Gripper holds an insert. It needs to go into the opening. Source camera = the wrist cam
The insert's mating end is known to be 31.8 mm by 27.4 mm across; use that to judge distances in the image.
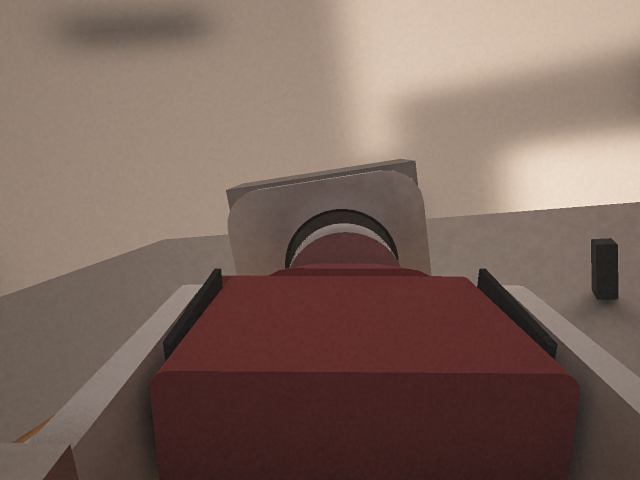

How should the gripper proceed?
Twist the insert 9° counterclockwise, as seen from its rear end. Then guide it straight in.
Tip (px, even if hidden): (343, 274)
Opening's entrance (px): (341, 265)
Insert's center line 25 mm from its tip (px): (347, 312)
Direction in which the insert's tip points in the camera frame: [0.02, -0.21, 0.98]
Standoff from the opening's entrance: 9.1 mm
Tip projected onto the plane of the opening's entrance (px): (342, 265)
